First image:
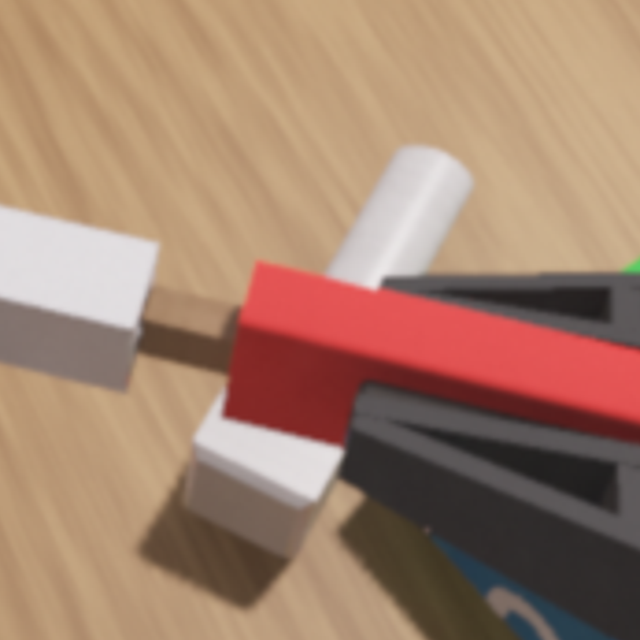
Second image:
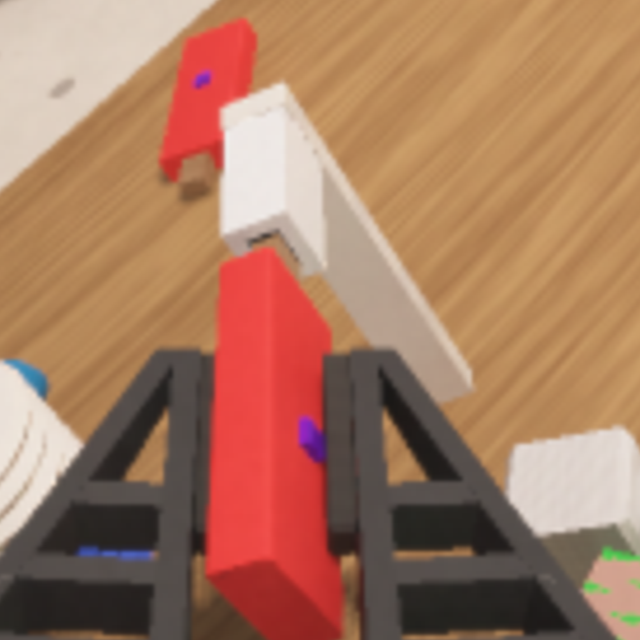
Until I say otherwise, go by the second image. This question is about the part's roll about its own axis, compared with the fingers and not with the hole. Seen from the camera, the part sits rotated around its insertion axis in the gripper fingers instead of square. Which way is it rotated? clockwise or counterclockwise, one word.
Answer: counterclockwise
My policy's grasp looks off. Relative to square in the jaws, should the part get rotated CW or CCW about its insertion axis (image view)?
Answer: CW
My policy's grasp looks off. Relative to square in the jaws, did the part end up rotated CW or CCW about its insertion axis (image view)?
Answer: CCW
